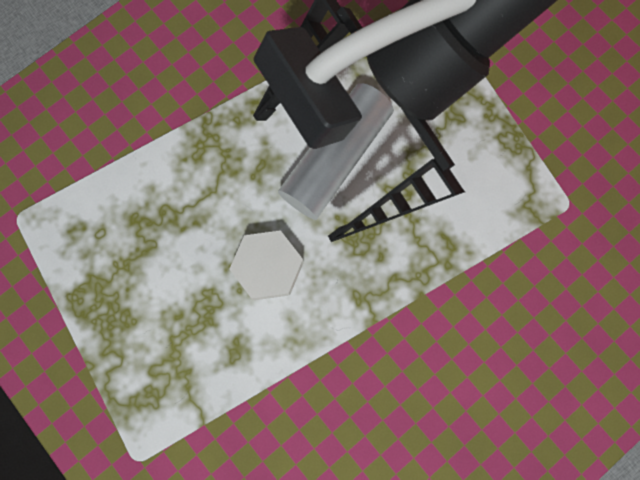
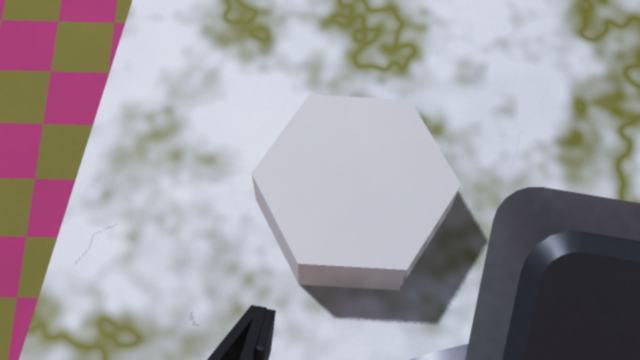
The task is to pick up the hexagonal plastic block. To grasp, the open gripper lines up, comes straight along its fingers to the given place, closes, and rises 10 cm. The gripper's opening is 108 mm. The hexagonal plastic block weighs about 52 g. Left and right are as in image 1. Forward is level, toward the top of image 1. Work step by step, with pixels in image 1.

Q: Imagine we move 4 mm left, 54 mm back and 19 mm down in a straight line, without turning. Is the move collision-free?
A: Path of the gripper's tip: [295, 176] to [291, 248]
Height above the table: 61 mm to 41 mm
Nothing is in the way.
Answer: Yes.
